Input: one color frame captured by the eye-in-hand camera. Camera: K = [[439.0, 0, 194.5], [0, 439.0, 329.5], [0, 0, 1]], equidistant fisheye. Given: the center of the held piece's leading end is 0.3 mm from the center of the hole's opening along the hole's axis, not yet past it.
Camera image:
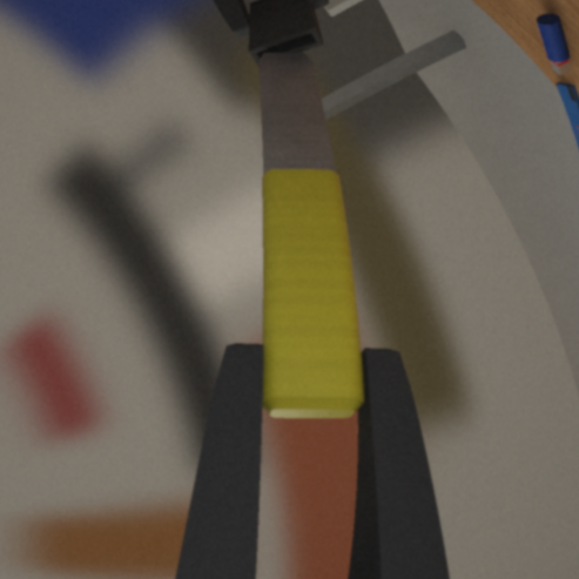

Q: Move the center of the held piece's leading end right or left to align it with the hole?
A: Right
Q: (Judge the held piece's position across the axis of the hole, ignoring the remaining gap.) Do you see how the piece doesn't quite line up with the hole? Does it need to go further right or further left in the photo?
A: It needs to go further right.
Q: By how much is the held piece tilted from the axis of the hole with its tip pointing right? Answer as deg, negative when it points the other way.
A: -2
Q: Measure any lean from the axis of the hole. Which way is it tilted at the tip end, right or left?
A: left
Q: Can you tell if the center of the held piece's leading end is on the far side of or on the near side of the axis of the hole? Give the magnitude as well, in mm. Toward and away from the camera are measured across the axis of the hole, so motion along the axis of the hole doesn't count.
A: 3 mm to the far side
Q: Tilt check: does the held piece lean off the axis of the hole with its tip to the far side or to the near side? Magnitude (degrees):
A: 1° to the far side
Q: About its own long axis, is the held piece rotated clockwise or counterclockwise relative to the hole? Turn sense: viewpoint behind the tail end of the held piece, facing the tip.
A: Clockwise
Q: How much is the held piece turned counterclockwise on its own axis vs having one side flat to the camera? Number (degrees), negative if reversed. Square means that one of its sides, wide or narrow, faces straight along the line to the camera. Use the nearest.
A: -7
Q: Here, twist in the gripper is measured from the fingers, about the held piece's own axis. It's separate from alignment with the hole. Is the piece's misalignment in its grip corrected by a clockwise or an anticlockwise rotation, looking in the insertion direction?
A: Clockwise
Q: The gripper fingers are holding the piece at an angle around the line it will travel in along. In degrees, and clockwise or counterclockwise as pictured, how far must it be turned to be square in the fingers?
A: 4 degrees, clockwise
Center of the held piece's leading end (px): (284, 53)
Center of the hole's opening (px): (286, 47)
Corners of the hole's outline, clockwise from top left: (256, 53), (311, 33), (315, 42), (261, 61)
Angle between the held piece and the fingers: 0°
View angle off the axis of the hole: 29°
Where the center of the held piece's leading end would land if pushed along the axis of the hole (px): (284, 53)
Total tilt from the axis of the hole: 2°
